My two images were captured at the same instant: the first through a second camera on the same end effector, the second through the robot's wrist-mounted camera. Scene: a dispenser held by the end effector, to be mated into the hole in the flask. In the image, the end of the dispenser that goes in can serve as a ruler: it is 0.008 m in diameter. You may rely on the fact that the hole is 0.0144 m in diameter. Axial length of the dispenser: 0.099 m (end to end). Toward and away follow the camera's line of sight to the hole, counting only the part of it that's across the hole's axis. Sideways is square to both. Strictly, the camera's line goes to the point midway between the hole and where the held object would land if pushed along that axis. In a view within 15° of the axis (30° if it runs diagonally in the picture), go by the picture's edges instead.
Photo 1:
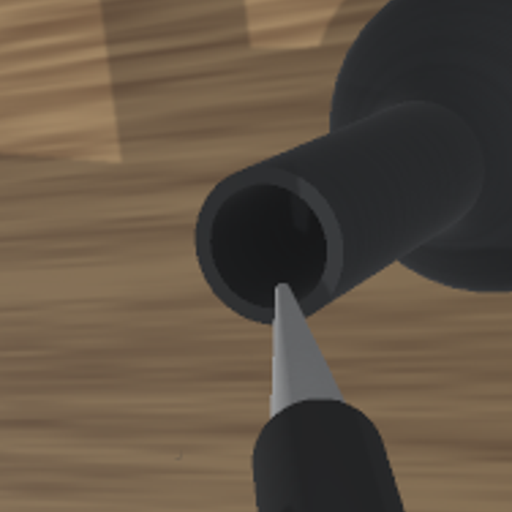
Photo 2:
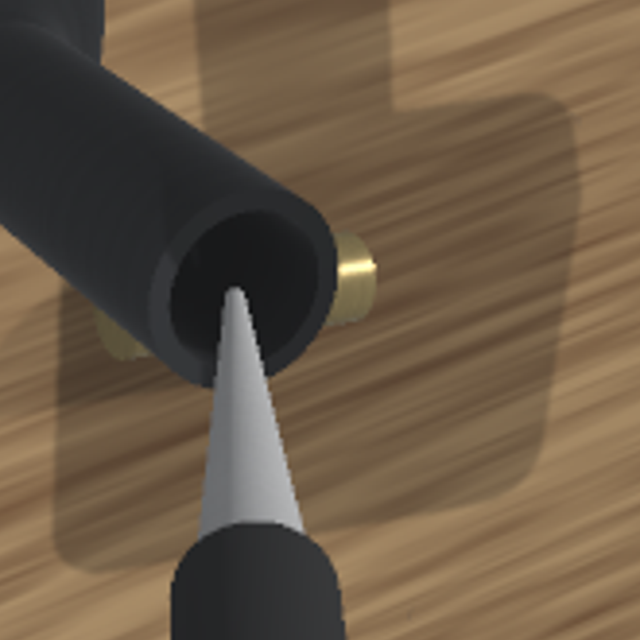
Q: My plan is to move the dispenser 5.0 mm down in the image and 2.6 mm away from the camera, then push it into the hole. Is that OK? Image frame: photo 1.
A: Not yet. That move goes the wrong way. Tilt the dispenser's back end 14.4° up in the image and 22.6° away from the camera, pivoting on its tip. Shift the dispenser 5.0 mm up in the image and 2.6 mm away from the camera. Then push it straight in.
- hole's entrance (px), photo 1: (267, 246)
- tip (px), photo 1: (282, 290)
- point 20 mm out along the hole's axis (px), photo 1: (189, 287)
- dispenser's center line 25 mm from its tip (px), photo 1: (297, 360)
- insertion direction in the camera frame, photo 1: [0.45, -0.23, 0.86]
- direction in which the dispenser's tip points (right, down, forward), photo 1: [0.00, -0.27, 0.96]
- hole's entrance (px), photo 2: (245, 290)
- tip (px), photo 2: (235, 297)
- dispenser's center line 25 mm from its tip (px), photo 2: (243, 423)
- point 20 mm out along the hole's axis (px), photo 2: (364, 380)
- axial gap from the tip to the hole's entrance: 7.1 mm
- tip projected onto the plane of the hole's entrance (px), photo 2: (195, 267)
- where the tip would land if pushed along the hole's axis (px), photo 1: (307, 275)
